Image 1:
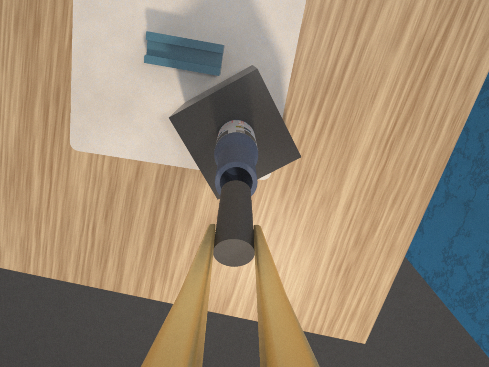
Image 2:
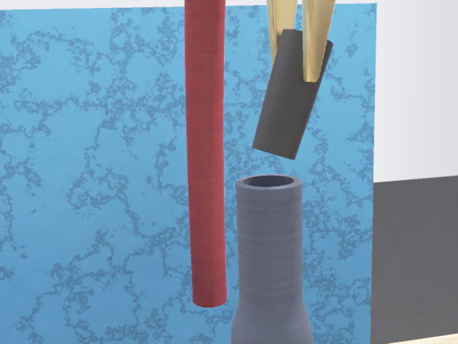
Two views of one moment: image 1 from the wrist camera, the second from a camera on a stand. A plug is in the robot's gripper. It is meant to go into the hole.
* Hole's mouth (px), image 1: x=236, y=182
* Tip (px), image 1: x=235, y=192
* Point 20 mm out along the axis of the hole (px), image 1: x=236, y=194
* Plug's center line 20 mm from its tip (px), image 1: x=235, y=216
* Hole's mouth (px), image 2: x=268, y=180
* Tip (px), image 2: x=273, y=153
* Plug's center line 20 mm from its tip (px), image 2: x=288, y=102
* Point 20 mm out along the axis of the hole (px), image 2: x=267, y=128
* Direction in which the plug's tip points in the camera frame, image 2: [-0.28, 0.96, 0.07]
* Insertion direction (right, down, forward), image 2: [0.03, 0.98, 0.22]
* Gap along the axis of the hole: 10 mm
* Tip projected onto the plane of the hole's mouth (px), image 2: x=273, y=180
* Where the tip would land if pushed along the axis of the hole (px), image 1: x=236, y=186
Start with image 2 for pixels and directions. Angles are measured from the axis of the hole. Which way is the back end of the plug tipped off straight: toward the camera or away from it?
The back end is tipped away from the camera.
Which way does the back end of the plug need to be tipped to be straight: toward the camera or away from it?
The back end needs to be tipped toward the camera.
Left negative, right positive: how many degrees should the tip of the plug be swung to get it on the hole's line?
18°
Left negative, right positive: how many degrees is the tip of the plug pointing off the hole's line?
-18°
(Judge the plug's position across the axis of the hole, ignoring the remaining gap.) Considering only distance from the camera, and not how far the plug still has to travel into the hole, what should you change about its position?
Move it closer to the camera
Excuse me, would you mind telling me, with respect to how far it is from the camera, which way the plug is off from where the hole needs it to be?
Too far from the camera
